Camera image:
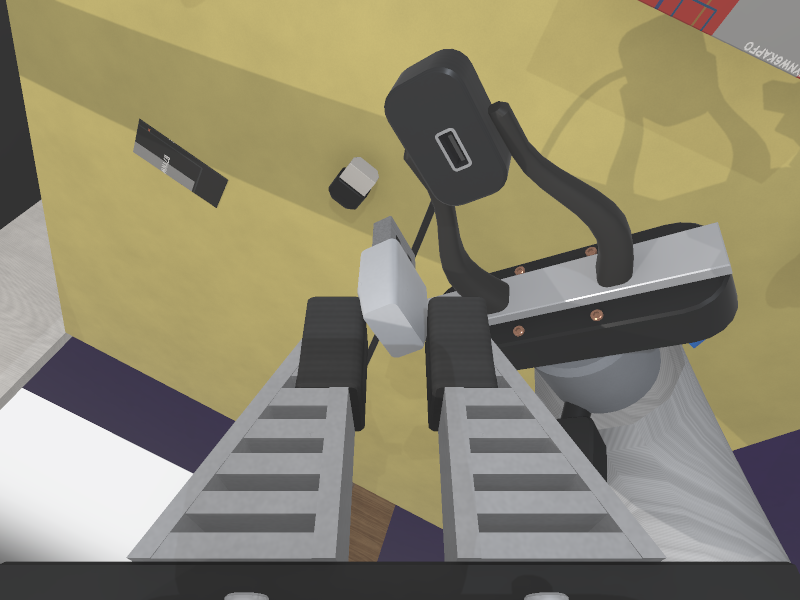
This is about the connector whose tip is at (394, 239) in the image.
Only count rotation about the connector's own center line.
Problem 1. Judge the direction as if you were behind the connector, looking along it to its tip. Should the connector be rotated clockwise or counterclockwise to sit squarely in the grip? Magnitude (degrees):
27.4° clockwise
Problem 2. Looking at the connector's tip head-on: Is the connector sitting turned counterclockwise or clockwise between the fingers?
Clockwise
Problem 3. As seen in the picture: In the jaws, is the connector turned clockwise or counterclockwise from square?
Counterclockwise
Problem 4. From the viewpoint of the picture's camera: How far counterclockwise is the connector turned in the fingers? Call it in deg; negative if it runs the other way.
+27.4
